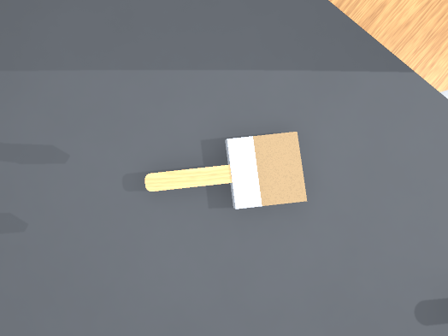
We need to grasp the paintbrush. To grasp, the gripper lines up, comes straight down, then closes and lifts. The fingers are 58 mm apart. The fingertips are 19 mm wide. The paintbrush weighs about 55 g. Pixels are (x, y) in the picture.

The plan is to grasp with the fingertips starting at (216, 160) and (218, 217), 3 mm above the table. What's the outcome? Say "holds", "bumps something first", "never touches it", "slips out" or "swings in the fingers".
holds
